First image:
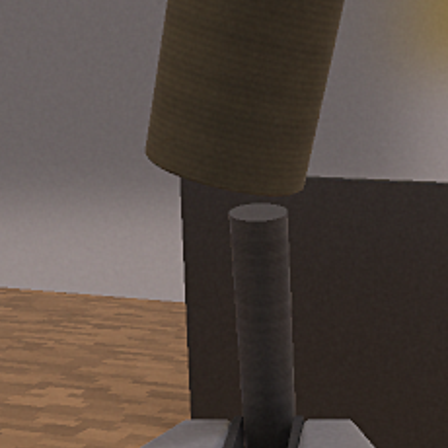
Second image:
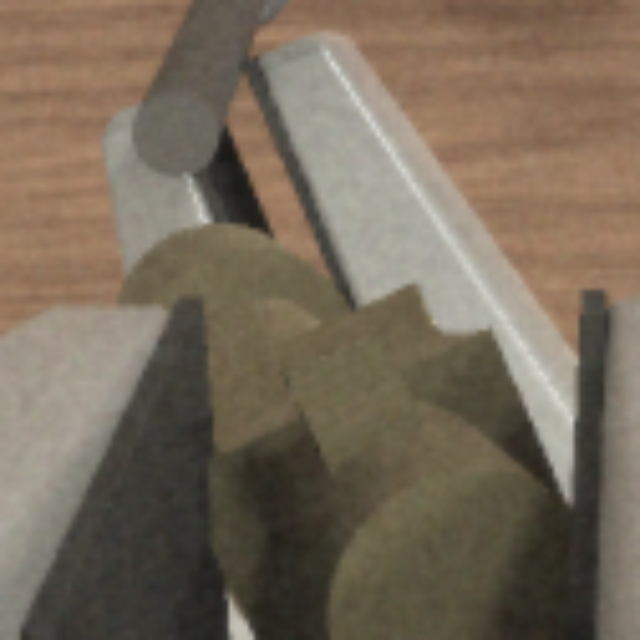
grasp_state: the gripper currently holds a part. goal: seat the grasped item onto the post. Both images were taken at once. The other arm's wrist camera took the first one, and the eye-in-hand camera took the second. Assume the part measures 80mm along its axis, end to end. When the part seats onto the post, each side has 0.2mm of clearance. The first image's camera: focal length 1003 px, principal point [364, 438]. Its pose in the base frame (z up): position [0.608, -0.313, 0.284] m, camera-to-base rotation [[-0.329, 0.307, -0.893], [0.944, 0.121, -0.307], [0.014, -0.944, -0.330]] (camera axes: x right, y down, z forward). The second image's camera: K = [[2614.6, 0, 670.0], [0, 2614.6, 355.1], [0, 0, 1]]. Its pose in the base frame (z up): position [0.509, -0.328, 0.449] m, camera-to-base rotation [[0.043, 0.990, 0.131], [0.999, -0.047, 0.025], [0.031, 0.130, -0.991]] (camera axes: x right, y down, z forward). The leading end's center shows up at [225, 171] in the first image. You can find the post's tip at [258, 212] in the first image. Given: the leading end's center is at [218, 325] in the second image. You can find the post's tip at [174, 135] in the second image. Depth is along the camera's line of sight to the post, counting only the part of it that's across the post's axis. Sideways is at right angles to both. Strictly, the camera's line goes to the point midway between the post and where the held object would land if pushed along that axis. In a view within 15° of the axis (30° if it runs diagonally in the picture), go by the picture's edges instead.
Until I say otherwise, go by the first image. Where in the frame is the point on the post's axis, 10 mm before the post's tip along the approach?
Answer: [252, 108]
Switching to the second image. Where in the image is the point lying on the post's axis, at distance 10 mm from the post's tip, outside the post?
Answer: [160, 170]
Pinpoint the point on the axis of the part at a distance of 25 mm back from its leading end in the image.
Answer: [270, 383]
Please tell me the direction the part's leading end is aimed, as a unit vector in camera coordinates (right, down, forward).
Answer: [-0.28, -0.14, 0.95]
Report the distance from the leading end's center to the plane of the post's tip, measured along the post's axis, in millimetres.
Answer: 7
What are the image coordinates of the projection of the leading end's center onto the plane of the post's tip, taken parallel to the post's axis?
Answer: [226, 295]
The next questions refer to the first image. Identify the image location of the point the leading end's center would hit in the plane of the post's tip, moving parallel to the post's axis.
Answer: [230, 251]
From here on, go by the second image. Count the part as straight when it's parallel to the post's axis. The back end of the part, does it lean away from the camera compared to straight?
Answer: No
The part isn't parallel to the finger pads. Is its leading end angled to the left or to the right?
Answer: Left
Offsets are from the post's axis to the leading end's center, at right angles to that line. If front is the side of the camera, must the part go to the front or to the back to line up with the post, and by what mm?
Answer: To the front, 10 mm.
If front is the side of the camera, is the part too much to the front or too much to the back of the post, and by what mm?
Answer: Too much to the back, 10 mm.
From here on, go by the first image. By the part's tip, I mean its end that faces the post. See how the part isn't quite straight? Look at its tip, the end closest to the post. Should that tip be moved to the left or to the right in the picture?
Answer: Right
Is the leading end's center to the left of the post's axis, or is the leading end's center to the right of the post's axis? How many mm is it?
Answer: 3 mm left
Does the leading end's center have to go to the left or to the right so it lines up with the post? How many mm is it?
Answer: 3 mm right
